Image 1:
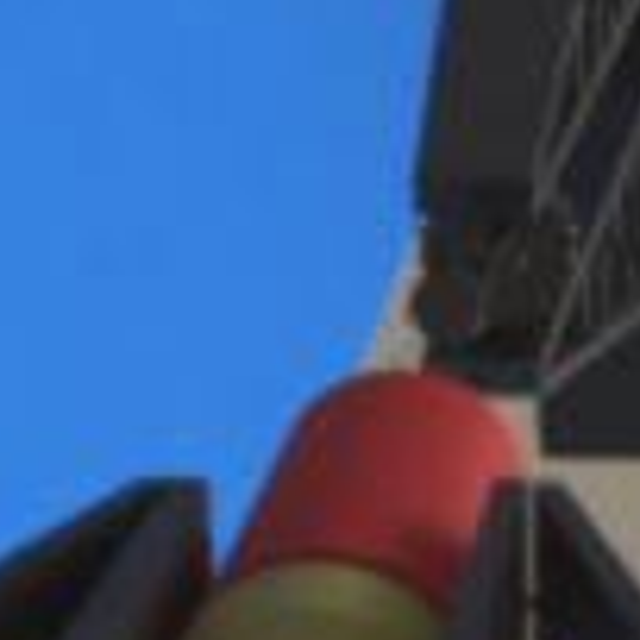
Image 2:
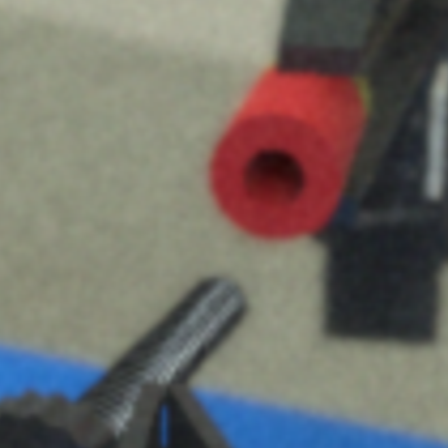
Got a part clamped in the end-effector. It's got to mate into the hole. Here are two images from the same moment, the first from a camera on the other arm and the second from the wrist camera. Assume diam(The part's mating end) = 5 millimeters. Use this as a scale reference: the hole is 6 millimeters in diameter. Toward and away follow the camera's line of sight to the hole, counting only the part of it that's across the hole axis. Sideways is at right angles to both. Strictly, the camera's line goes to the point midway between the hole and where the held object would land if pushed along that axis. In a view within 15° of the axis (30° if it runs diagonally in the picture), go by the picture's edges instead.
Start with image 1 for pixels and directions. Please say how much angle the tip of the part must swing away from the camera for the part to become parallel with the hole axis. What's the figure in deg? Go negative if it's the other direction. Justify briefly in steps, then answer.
Tip at (446, 307)
30 mm back along its center line: (495, 249)
If it were straight, that would be at (496, 179)
The difference has a component of 64.0 px further from the camera
At about 12.84 px/mm, that's 64.0 / 12.84 = 5.0 mm
Its rear end leans asin(5.0 / 30) = 10° that way, so its tip points nearer to the camera
Answer: +10

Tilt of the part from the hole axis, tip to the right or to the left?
Left

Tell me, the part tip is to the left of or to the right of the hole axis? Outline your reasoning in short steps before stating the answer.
Tip at (446, 307), hole at (401, 485)
Gap along the axis ≈ 29.0 mm
Pushed straight in, it lands at (378, 484)
Its miss has a component of 22.1 px to the left
Scale that way ≈ 19.48 px/mm
Offset = 22.1 / 19.48 = 1.1 mm
Answer: Left
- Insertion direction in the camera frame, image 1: [0.00, 0.28, -0.96]
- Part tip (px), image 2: (220, 302)
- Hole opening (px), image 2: (274, 178)
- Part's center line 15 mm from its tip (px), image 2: (148, 376)
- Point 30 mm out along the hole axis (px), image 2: (217, 292)
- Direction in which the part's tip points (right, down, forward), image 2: [0.29, -0.34, 0.89]
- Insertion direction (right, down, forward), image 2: [0.12, -0.35, 0.93]
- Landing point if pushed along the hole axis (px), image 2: (274, 190)
